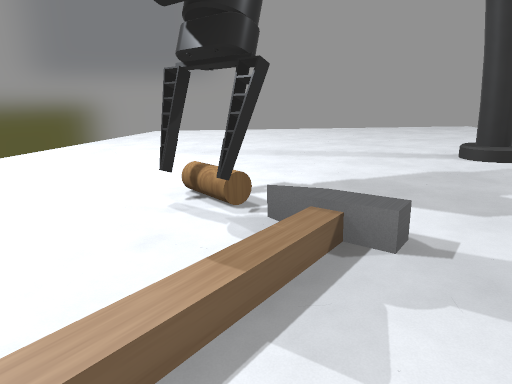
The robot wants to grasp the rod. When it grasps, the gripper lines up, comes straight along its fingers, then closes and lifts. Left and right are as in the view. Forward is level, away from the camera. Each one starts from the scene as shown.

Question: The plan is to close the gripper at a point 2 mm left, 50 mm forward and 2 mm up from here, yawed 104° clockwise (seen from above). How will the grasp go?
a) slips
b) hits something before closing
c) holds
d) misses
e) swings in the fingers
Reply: a

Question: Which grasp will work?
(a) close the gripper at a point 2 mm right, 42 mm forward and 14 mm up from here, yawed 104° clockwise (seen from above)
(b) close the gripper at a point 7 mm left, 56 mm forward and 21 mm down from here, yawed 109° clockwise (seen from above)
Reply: (b)

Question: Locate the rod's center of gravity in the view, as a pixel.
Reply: [214, 181]

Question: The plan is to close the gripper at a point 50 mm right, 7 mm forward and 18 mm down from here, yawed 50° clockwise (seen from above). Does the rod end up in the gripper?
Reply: No.

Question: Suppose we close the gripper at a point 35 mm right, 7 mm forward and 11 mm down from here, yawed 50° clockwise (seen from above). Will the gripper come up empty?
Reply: Yes.

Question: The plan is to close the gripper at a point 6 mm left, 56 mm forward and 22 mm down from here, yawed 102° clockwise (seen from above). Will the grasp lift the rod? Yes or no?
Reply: Yes
